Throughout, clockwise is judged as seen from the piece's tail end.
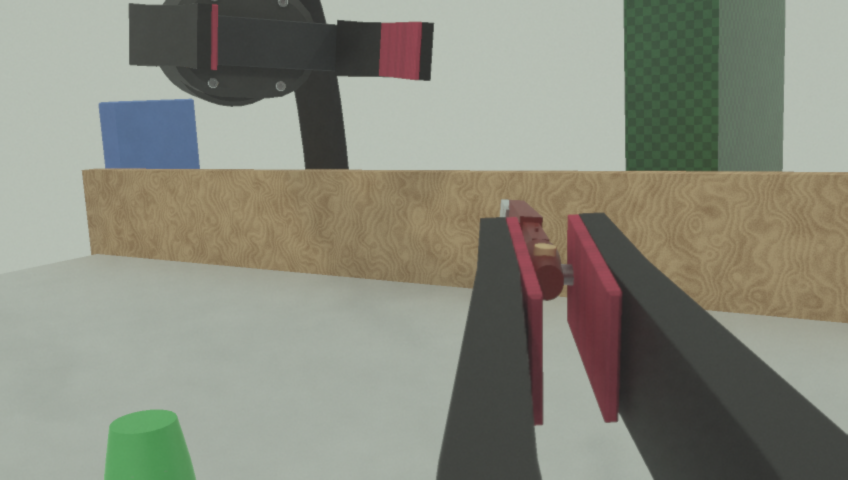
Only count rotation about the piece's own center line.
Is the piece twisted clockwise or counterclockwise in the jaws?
Clockwise
